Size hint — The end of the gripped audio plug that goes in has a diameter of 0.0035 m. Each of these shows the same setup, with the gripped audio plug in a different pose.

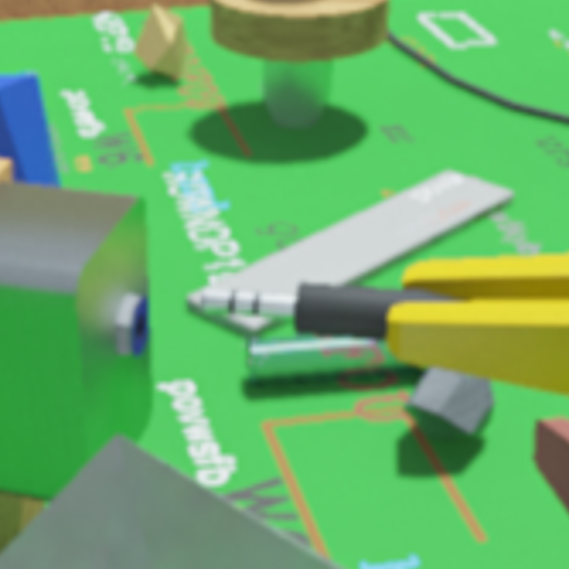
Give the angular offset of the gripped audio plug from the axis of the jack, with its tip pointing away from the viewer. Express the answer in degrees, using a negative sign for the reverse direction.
1
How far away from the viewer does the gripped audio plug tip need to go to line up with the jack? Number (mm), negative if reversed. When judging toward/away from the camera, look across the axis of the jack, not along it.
-0.7
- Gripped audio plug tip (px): (203, 300)
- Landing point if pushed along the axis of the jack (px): (146, 292)

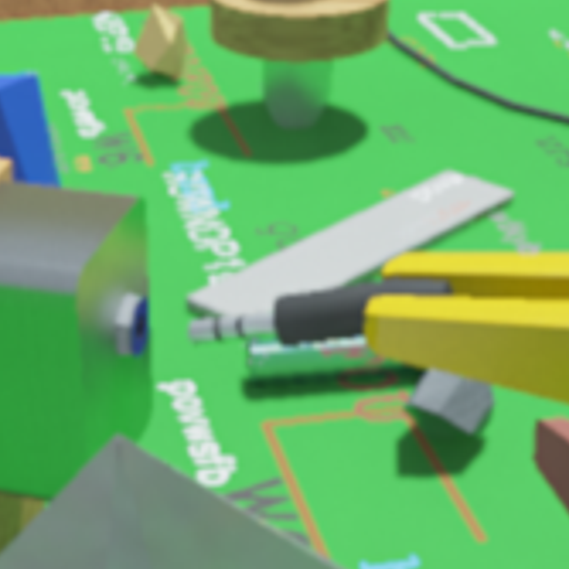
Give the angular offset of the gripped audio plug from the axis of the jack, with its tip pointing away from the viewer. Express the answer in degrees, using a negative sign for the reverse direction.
10
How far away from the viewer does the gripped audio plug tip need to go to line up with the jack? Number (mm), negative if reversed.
0.0
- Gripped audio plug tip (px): (191, 333)
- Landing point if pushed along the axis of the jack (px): (140, 326)
